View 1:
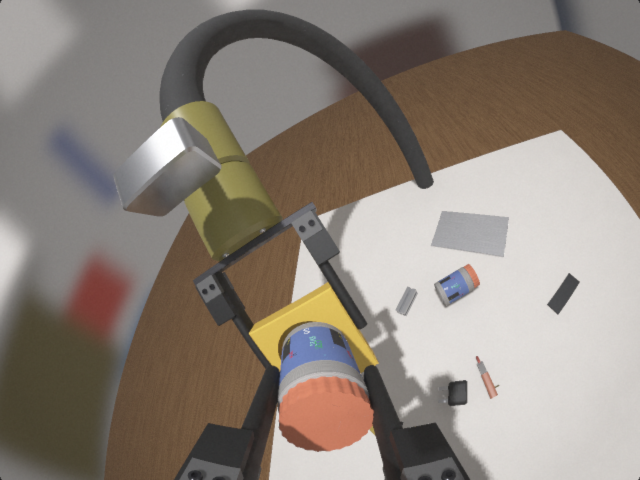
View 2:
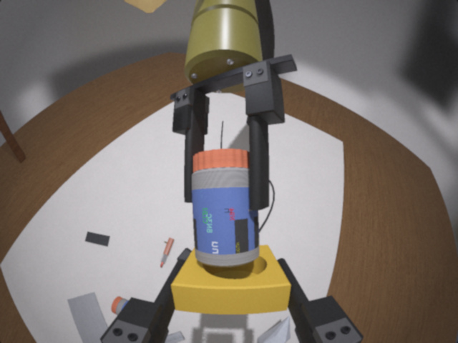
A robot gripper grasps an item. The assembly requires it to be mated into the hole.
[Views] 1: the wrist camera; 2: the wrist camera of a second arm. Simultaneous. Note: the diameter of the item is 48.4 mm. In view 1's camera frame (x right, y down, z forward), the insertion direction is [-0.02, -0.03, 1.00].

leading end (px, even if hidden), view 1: x=315, y=349
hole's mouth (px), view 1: x=309, y=350
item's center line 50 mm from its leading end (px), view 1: x=321, y=392
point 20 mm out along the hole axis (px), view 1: x=309, y=363
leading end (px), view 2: x=227, y=256
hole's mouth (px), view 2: x=234, y=263
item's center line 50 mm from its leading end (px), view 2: x=224, y=191
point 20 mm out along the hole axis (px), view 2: x=234, y=239
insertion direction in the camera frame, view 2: [0.01, 1.00, -0.06]
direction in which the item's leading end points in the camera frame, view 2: [0.04, 0.99, -0.15]
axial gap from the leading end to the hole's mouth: 0.0064 m
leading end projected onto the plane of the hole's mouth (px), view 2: x=227, y=263
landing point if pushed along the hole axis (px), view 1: x=315, y=346
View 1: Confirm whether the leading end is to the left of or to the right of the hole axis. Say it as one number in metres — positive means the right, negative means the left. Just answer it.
0.0041
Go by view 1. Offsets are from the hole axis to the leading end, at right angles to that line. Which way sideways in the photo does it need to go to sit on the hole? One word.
left
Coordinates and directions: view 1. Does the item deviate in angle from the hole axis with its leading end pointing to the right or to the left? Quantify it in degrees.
left, 4°
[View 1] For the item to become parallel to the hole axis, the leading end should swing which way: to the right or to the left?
right
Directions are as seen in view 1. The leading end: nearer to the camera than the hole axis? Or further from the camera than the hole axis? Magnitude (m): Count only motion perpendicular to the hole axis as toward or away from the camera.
nearer, 0.0040 m
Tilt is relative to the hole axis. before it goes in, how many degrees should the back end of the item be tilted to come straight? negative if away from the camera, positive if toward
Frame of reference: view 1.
+3°
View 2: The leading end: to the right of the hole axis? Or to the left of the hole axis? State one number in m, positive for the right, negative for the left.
-0.0056
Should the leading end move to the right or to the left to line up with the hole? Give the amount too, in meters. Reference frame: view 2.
right, 0.0056 m
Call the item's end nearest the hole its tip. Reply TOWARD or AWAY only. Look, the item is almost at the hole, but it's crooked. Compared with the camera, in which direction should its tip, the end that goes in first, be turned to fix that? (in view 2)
AWAY
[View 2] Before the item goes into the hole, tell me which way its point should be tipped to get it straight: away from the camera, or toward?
Away
